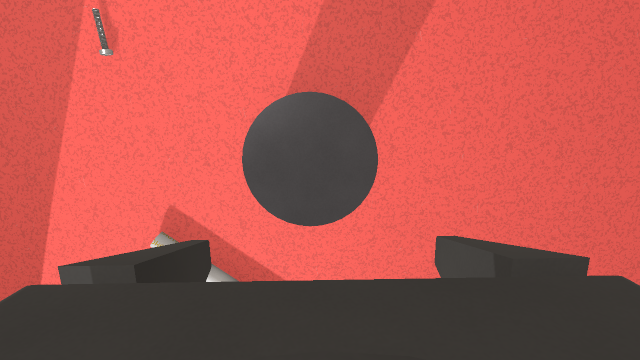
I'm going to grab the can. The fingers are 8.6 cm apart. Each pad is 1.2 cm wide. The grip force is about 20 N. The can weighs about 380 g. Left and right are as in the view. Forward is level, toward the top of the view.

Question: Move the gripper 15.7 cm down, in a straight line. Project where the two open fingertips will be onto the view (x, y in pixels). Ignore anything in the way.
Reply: [271, 173] and [371, 171]

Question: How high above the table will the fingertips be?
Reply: 1.2 cm

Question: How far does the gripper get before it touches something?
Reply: About 10.6 cm

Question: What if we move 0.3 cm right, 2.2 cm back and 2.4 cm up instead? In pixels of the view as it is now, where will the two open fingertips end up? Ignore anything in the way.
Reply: [198, 349] and [464, 345]

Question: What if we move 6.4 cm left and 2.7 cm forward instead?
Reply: [28, 185] and [263, 181]
